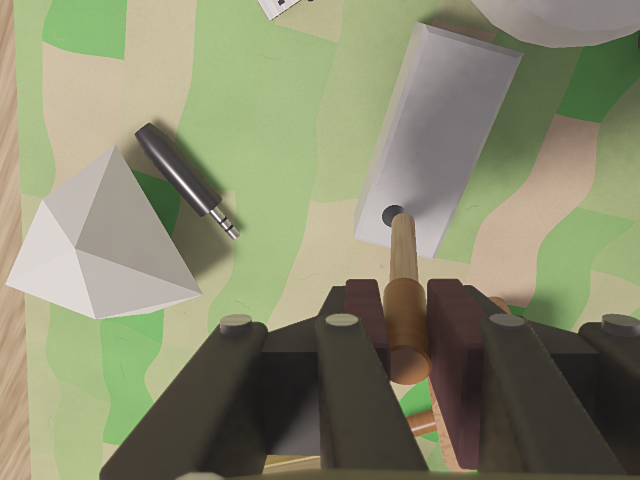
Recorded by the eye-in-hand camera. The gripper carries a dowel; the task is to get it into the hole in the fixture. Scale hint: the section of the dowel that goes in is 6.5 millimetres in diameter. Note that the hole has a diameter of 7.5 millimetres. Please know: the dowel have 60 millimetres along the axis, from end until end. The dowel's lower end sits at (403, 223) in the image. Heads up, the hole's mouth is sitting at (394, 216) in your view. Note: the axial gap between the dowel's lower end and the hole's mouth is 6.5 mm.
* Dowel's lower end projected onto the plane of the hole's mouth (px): (401, 214)
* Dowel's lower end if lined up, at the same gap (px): (395, 225)
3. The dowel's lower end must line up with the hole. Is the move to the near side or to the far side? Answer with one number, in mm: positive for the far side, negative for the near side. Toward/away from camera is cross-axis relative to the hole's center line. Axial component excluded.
0.2
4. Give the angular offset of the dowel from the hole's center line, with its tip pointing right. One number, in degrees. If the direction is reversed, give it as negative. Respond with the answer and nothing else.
4
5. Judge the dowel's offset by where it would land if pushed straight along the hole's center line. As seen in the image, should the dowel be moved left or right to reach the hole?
Left
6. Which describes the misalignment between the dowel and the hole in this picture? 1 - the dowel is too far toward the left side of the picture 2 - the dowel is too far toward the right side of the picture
2
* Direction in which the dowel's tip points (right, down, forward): [0.15, -0.44, 0.88]
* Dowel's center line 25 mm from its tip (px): (403, 266)
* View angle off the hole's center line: 24°
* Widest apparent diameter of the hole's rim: 25 px
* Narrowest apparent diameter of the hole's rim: 23 px
